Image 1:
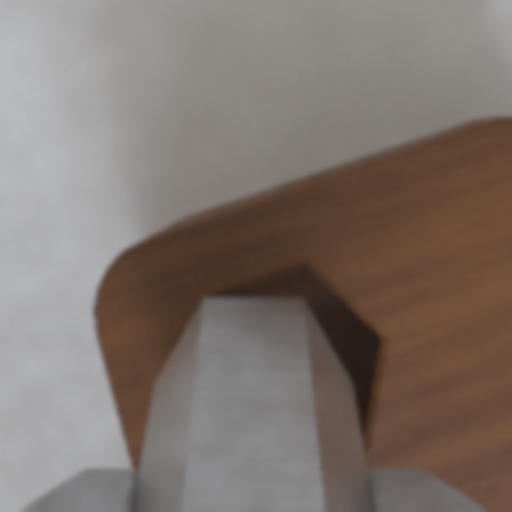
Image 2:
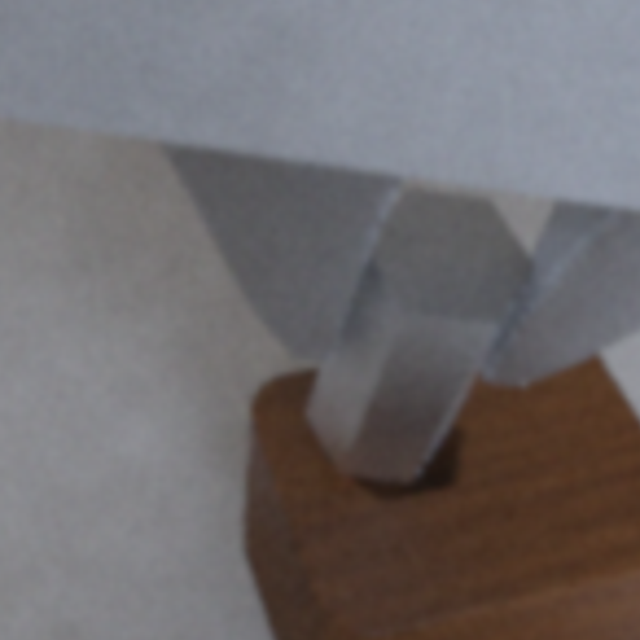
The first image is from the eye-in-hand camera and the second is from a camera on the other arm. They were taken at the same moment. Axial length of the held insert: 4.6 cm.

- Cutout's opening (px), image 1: (288, 370)
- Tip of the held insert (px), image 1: (253, 383)
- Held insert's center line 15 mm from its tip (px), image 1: (253, 451)
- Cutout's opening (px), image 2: (396, 442)
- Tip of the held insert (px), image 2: (377, 421)
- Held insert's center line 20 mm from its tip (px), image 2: (405, 357)
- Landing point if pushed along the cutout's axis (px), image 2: (373, 443)
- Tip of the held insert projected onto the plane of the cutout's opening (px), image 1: (257, 373)

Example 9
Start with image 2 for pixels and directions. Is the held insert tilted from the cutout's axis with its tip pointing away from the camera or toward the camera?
Away

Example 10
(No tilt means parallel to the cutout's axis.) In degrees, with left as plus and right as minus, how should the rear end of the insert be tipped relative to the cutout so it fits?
+7°

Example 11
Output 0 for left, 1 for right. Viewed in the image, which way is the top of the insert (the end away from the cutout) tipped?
1

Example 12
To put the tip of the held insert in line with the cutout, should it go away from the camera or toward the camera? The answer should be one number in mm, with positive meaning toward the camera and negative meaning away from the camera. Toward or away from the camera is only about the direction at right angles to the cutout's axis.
-1.0

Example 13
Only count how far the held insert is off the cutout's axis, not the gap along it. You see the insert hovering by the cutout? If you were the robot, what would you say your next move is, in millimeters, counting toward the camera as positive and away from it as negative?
-1.0 mm

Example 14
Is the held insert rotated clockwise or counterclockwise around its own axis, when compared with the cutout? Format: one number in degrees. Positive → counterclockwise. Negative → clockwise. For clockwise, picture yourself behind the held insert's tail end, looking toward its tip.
-19

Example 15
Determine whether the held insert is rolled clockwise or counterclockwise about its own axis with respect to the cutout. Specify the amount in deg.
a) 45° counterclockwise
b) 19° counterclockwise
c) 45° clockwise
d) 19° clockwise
d
